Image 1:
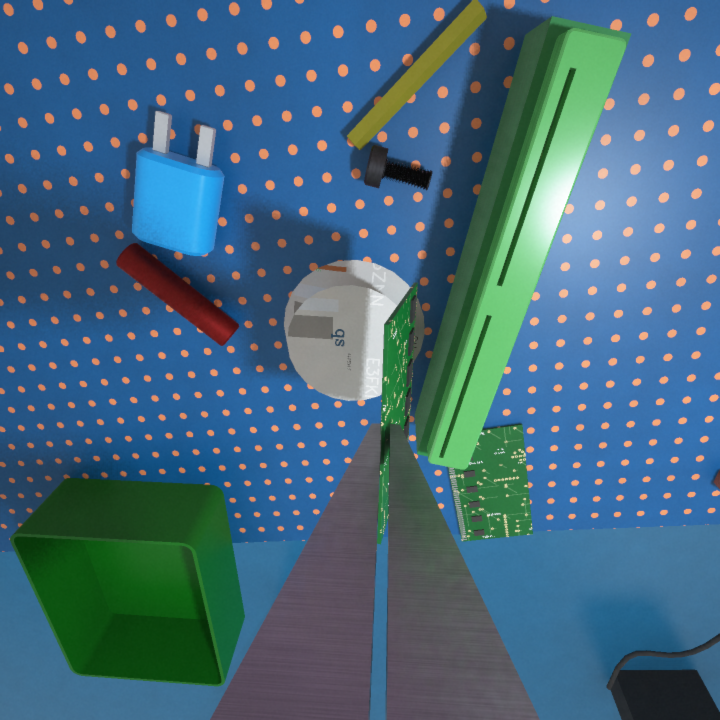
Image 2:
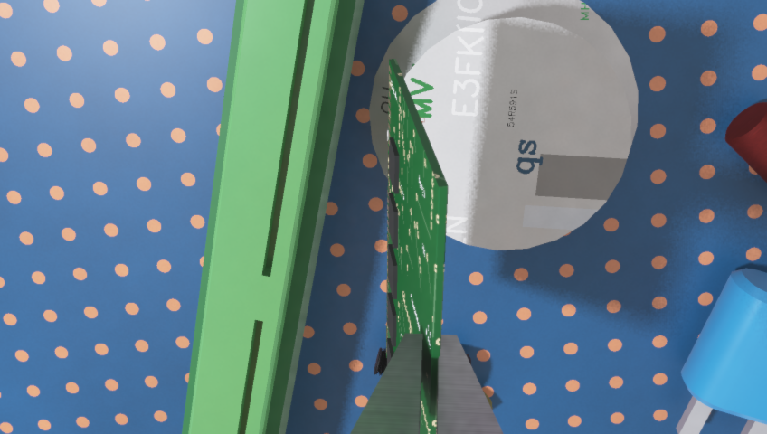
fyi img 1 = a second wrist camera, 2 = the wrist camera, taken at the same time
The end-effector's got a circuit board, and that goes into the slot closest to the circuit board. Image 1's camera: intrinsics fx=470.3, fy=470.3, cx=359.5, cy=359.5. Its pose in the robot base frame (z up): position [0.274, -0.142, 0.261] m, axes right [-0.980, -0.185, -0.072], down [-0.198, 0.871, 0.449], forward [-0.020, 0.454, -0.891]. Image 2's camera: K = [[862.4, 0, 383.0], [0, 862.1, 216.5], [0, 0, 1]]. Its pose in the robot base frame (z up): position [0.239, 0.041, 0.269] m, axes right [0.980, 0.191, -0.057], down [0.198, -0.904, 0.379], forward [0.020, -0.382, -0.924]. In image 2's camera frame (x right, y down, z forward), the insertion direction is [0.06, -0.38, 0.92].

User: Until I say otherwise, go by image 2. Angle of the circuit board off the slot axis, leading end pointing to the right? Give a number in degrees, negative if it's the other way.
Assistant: -11
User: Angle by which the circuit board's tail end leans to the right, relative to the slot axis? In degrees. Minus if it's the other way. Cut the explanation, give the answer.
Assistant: 11
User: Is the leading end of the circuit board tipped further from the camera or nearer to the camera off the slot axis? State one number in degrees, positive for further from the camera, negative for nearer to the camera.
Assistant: -3
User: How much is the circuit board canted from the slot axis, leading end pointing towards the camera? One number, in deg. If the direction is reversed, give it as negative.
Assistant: 3
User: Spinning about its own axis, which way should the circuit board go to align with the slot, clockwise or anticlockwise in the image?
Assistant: It should go clockwise.
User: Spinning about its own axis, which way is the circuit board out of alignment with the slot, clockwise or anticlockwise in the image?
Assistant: It's out anticlockwise.
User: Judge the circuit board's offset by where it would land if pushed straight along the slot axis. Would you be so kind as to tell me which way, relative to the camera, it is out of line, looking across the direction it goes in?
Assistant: Away from the camera
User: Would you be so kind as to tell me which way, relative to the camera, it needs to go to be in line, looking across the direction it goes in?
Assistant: Toward the camera
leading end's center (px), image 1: (410, 372)
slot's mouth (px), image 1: (463, 392)
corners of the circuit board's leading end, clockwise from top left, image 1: (413, 286), (417, 287), (408, 447), (404, 446)
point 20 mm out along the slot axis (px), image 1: (468, 414)
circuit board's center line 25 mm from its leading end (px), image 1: (402, 394)
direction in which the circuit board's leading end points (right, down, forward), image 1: [0.24, -0.34, 0.91]
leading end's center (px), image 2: (390, 219)
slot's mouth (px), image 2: (288, 133)
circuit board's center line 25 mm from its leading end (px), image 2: (404, 271)
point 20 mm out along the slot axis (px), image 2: (275, 157)
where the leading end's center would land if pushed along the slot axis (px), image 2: (393, 199)
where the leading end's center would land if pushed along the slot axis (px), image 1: (410, 358)
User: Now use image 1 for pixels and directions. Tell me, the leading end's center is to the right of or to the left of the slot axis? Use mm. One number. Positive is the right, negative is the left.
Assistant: -23.2
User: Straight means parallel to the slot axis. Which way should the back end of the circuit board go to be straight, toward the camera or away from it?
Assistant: Away from the camera, by 8°.
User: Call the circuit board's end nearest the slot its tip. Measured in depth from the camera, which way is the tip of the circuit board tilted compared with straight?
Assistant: Away from the camera
